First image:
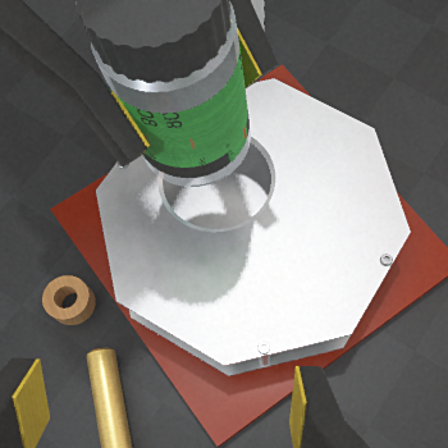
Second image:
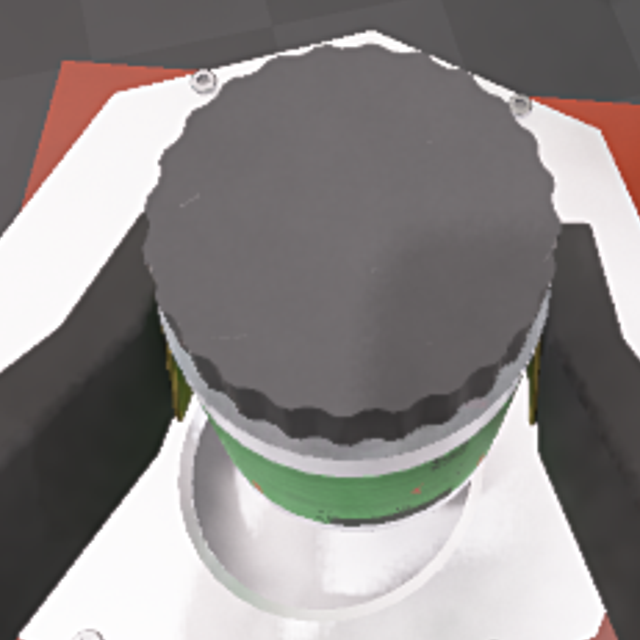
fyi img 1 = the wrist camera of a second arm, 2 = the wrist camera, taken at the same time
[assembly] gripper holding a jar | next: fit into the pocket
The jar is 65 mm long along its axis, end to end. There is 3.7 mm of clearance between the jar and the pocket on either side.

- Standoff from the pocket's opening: 35.9 mm
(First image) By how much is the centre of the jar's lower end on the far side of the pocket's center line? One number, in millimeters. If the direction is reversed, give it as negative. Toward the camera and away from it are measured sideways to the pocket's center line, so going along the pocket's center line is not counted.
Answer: -5.7
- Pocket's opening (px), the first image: (216, 178)
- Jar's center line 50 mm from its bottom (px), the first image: (163, 31)
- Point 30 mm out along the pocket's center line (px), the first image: (209, 135)
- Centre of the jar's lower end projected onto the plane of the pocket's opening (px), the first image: (207, 191)
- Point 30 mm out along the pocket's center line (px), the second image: (318, 418)
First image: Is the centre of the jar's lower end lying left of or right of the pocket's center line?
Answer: Left
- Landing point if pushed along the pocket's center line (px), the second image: (375, 446)
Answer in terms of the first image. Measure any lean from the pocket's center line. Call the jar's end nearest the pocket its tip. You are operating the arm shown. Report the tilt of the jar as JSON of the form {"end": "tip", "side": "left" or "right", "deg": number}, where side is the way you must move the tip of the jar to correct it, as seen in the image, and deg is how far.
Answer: {"end": "tip", "side": "left", "deg": 2.8}
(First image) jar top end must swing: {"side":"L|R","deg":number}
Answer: {"side":"R","deg":2.8}
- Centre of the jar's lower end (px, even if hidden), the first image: (196, 140)
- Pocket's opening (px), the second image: (334, 461)
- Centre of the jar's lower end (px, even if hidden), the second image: (364, 390)
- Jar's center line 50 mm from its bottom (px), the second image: (360, 269)
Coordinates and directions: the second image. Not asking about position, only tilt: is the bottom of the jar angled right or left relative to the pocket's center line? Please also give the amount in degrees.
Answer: Left, 2.7 degrees
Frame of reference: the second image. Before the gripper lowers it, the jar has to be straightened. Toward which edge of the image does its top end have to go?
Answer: Left
